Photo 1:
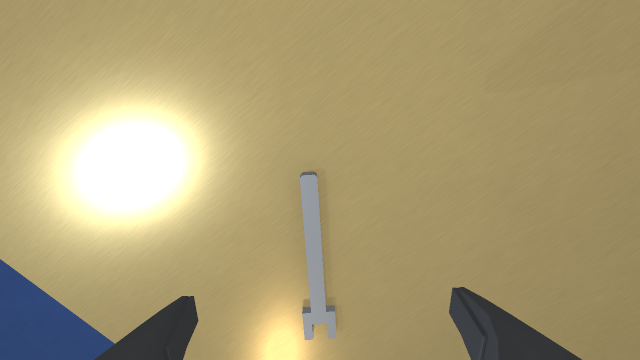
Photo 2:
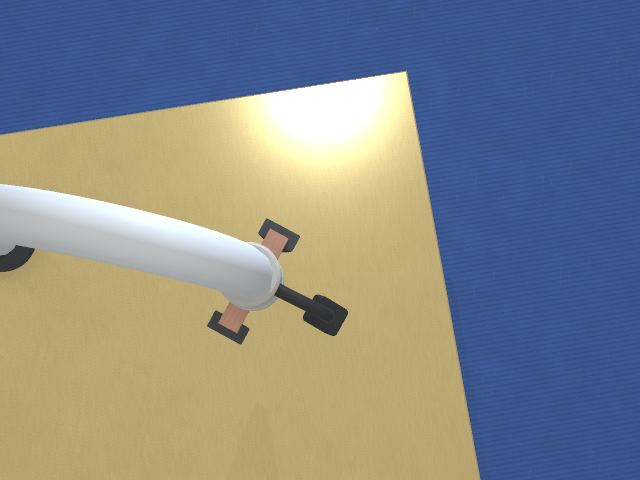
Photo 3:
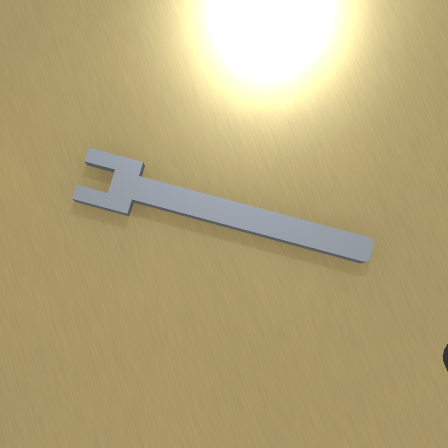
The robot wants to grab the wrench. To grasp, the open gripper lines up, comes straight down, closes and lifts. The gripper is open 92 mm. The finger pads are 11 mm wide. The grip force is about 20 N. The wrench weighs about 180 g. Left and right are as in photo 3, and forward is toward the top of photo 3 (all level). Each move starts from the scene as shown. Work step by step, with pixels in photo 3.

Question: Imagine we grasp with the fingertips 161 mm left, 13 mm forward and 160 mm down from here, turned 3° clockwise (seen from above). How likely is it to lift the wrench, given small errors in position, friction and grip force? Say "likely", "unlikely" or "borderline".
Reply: Open fingertips: (56, 318) and (118, 169)
Their height above the table: 2 mm
Way in: a finger hits the wrench at (116, 165).
Answer: unlikely

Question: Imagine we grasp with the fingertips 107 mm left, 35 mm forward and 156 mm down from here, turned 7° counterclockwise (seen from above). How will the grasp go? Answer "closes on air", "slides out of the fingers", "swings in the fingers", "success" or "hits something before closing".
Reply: Open fingertips: (166, 282) and (197, 128)
Their height above the table: 5 mm
Way in: clear.
The fingers overlap it by 3 mm from their tips.
Width at the pads: 14 mm
Once gripped, the pads press on it head-on.
Weight: about 180 g
Center of mass: (211, 209), 17 mm horizontally from the middle of where it's gripped
The pads can hold that.
Answer: success

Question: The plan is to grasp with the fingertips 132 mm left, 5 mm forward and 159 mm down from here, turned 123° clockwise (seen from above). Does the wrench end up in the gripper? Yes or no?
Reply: Open fingertips: (89, 196) and (190, 320)
Their height above the table: 2 mm
Way in: a finger hits the wrench at (93, 189).
Answer: No

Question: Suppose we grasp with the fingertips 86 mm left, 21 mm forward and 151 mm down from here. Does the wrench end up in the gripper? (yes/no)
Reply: Open fingertips: (194, 304) and (244, 150)
Their height above the table: 11 mm
Way in: clear.
Between the pads: nothing. They close 3 mm short of it.
Answer: no
